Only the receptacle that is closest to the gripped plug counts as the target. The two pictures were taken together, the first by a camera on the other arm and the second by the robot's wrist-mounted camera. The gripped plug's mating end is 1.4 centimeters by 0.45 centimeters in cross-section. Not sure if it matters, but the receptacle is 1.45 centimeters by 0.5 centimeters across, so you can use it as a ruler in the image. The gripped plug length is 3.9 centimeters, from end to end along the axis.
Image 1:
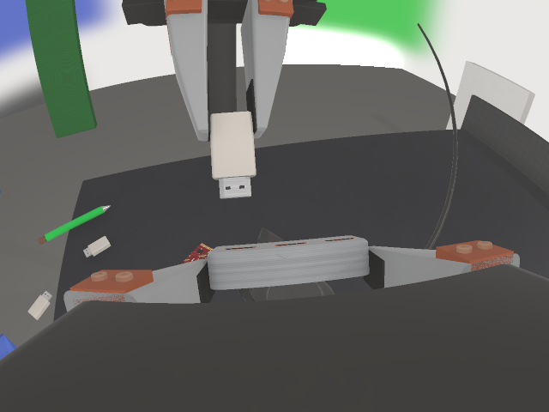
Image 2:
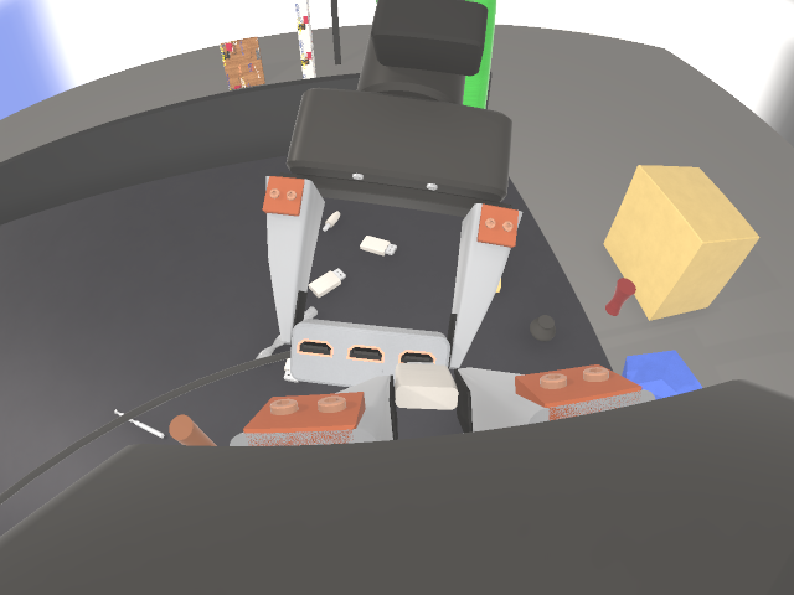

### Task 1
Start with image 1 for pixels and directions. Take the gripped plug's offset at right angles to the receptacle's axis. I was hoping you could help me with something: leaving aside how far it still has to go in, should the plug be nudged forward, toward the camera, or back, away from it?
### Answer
back
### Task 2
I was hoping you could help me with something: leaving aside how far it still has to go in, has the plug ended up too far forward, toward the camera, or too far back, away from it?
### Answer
forward
